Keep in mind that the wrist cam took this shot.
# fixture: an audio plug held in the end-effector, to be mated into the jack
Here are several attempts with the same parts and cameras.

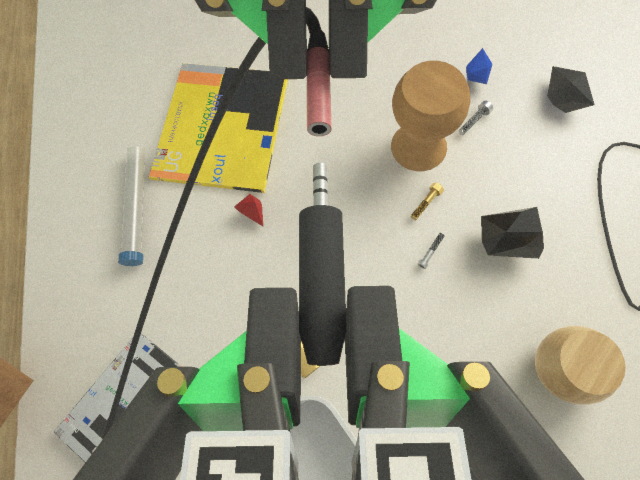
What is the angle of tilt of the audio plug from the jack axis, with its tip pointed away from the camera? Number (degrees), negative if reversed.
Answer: 0
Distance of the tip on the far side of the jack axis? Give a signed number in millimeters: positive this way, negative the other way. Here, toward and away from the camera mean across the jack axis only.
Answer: 0.0
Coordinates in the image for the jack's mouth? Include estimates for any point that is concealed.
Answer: (319, 129)
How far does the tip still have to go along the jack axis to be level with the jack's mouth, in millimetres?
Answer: 10.7 mm

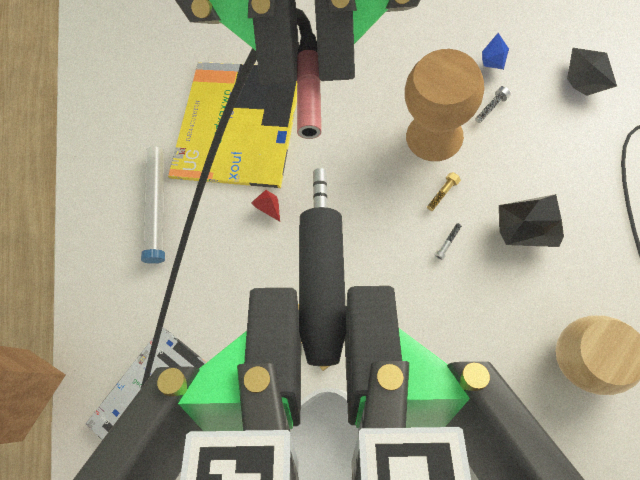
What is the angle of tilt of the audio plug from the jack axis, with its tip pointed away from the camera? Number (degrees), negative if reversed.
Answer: 5
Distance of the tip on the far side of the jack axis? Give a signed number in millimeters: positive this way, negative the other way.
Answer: 0.5
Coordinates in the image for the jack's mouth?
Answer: (309, 132)
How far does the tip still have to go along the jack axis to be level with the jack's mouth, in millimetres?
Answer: 11.3 mm

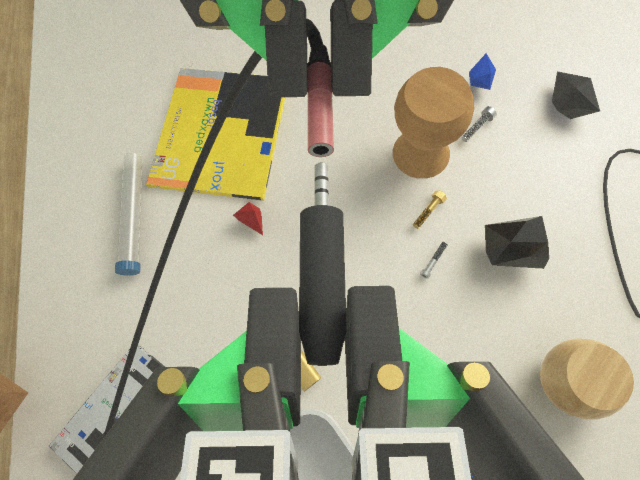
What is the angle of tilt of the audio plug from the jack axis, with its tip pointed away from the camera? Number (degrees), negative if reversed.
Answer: 0
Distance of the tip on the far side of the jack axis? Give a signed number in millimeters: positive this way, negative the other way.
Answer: 3.8
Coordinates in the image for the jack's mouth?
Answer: (320, 150)
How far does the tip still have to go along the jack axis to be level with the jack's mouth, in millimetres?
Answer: 1.8 mm

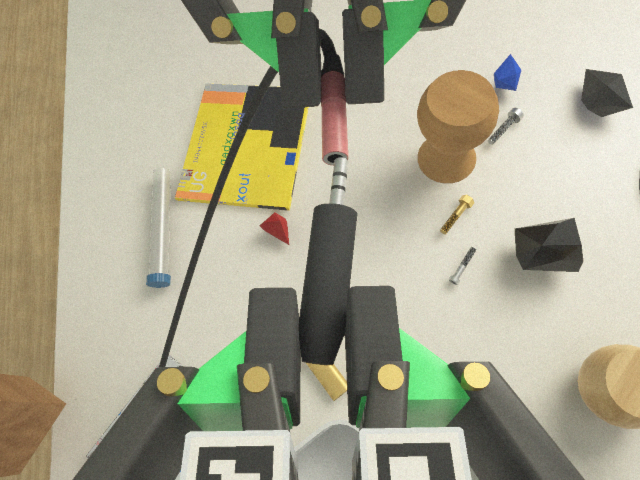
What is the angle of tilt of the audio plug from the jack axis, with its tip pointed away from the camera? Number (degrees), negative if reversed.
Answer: -5
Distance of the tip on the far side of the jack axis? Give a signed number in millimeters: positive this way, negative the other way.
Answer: 0.0
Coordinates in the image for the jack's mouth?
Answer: (335, 158)
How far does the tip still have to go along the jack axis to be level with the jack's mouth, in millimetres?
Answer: 0.4 mm

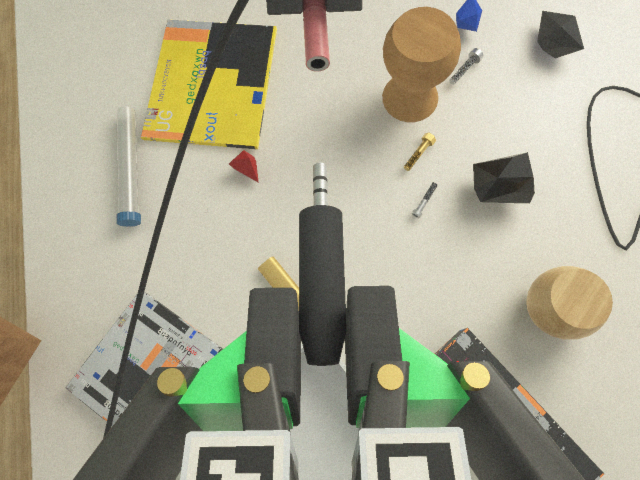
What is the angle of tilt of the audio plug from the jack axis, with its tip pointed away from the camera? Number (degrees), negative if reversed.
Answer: 4
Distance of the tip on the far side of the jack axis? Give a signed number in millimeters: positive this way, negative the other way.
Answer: 2.0
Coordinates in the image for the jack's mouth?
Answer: (317, 63)
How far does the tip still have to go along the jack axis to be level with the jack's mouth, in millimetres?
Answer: 29.0 mm

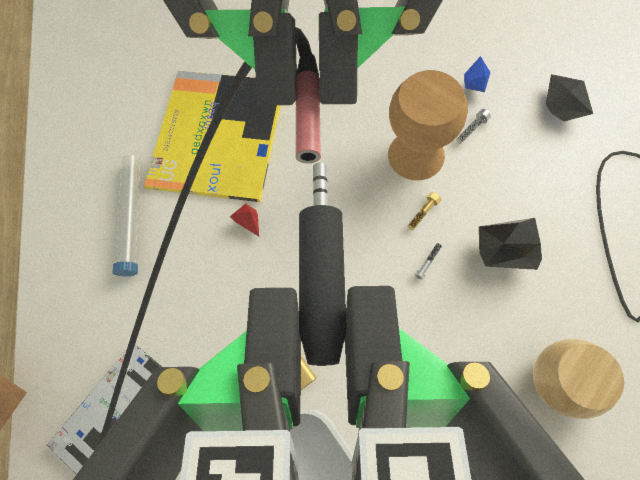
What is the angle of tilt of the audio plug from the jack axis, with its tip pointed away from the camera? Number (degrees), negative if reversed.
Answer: 0
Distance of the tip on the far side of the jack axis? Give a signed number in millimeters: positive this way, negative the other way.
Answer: 0.0
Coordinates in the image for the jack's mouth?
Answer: (308, 156)
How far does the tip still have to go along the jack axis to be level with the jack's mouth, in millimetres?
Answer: 2.4 mm

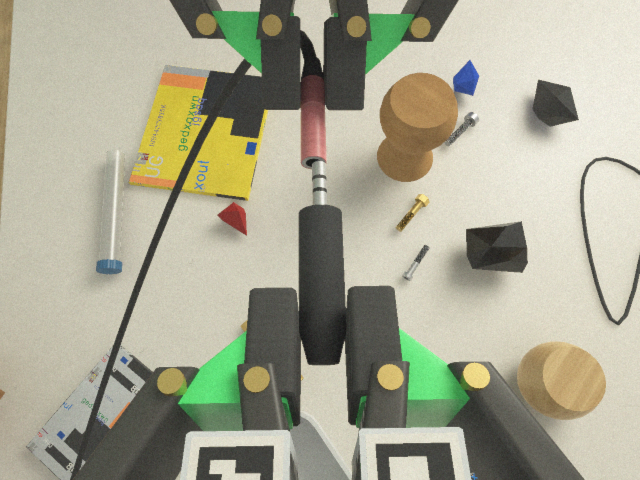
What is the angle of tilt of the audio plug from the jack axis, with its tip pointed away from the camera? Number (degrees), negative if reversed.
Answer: -1
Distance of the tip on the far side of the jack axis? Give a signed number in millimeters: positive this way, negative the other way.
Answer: -0.2
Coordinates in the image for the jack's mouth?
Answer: (313, 162)
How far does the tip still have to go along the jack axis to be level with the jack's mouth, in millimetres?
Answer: 0.2 mm

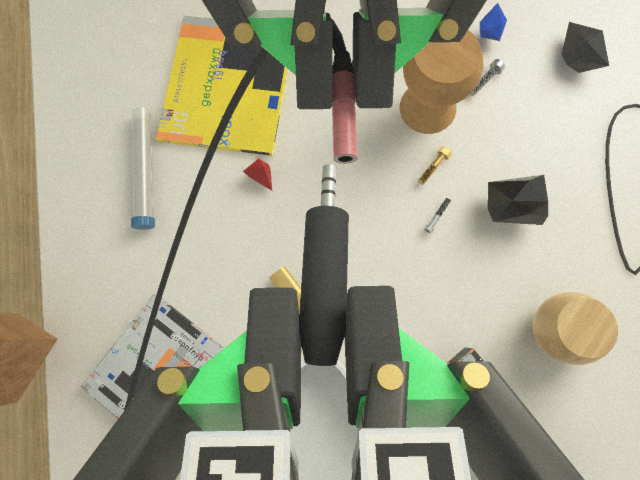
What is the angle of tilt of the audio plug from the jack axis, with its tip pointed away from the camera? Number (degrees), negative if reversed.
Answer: 9
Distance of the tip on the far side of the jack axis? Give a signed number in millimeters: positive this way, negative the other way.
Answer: -6.9
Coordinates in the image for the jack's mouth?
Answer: (345, 158)
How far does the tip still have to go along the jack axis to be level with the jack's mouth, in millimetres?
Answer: 4.9 mm
